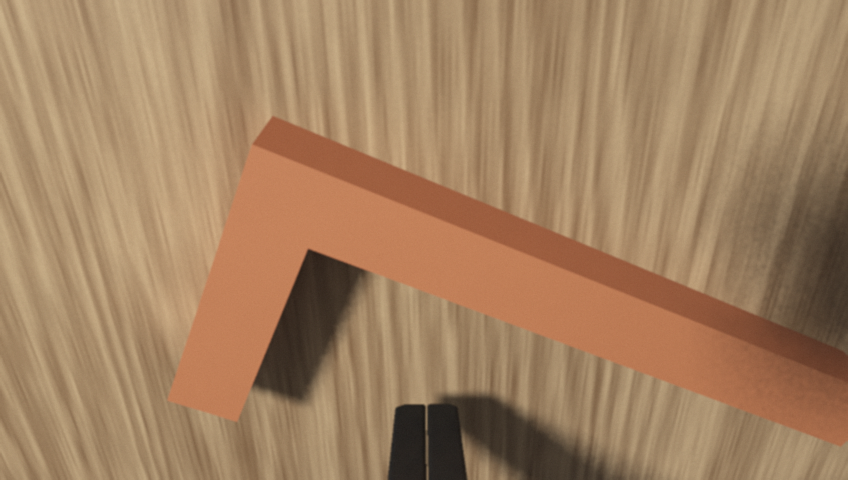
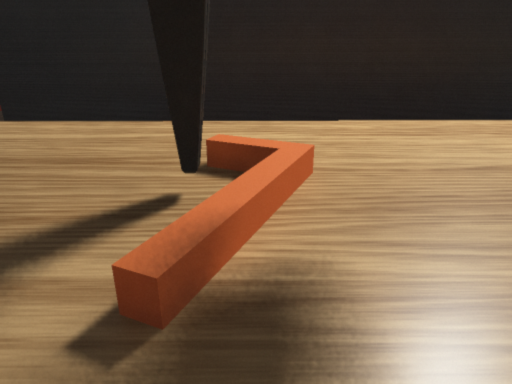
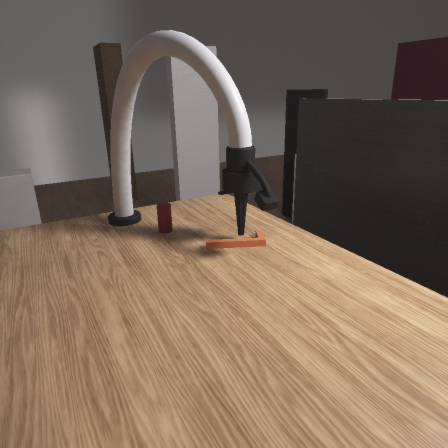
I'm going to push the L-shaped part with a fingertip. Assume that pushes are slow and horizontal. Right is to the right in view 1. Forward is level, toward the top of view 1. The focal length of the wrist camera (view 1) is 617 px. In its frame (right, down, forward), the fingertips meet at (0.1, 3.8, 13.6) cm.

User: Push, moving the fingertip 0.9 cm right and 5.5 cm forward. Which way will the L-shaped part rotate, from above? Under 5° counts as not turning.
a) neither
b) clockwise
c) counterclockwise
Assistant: b

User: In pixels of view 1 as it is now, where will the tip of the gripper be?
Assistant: (475, 180)

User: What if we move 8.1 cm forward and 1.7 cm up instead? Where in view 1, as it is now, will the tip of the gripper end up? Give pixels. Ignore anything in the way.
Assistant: (428, 48)
